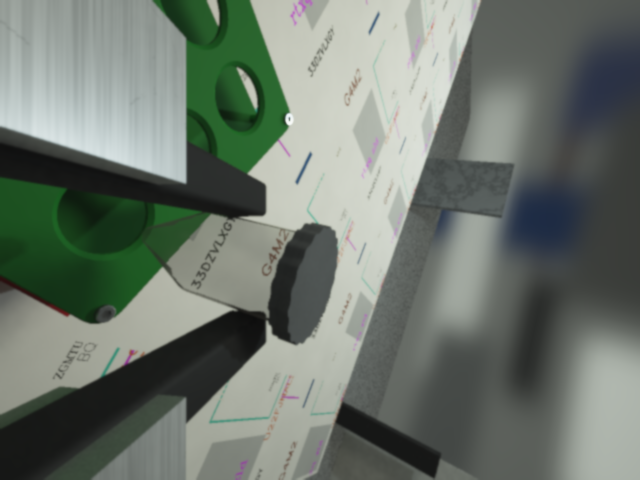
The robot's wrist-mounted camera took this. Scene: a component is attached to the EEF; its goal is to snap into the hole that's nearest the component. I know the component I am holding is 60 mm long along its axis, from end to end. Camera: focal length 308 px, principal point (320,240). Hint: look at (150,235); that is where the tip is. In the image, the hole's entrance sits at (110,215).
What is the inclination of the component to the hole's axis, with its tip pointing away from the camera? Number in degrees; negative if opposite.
-10
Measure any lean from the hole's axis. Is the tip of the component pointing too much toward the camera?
Yes
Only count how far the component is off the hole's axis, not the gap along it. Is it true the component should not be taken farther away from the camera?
Yes
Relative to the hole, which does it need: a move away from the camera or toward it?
toward
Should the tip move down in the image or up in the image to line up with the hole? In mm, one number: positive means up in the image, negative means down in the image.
+2.2
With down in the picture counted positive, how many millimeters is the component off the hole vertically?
2.2 mm
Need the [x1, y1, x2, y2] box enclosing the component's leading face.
[141, 226, 158, 245]
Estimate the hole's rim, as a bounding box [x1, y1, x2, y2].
[59, 174, 150, 255]
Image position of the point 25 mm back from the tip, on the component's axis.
(211,253)
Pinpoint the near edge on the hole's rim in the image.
(62,199)
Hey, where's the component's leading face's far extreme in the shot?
(157,238)
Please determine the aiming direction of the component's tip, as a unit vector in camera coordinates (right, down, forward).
[-0.92, -0.22, 0.34]
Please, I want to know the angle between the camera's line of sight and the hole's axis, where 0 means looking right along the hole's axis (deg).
26
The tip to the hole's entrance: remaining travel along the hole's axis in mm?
18.8 mm
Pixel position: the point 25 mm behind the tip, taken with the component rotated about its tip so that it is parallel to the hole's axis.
(199,252)
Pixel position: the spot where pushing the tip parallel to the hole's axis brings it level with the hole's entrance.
(120,225)
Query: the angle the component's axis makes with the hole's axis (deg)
10
